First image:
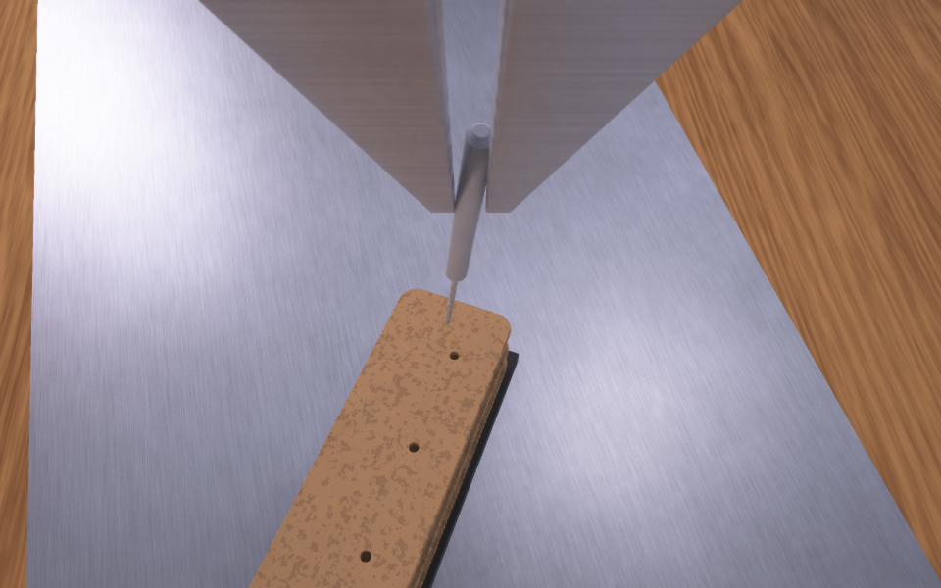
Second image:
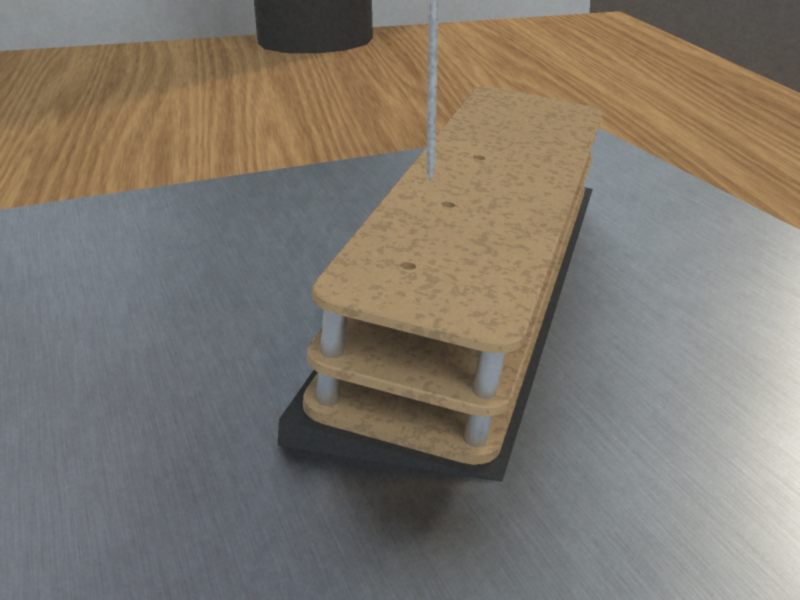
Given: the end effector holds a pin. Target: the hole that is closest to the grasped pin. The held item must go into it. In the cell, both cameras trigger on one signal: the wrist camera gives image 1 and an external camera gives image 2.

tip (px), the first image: (446, 324)
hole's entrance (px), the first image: (454, 355)
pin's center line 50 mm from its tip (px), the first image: (459, 256)
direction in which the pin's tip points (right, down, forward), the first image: [-0.10, 0.40, 0.91]
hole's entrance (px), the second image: (408, 265)
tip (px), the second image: (430, 182)
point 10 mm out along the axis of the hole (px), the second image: (413, 224)
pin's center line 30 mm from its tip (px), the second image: (433, 30)
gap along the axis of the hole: 20.1 mm
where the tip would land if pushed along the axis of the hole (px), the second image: (418, 268)
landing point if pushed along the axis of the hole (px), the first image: (448, 353)

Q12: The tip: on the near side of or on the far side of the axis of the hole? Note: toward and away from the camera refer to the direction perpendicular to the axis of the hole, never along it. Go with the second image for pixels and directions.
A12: near side

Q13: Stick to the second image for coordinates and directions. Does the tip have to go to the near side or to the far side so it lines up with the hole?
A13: far side

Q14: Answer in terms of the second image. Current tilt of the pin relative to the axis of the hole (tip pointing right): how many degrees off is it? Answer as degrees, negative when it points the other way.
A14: 7

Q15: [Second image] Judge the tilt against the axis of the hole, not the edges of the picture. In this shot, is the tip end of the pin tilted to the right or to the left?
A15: It's tilted to the right.

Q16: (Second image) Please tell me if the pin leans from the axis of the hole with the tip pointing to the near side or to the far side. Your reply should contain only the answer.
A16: near side

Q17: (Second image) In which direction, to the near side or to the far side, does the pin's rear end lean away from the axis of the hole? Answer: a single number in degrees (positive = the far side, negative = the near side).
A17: 9

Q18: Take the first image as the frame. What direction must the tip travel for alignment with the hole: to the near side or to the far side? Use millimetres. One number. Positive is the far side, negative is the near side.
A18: -1.1
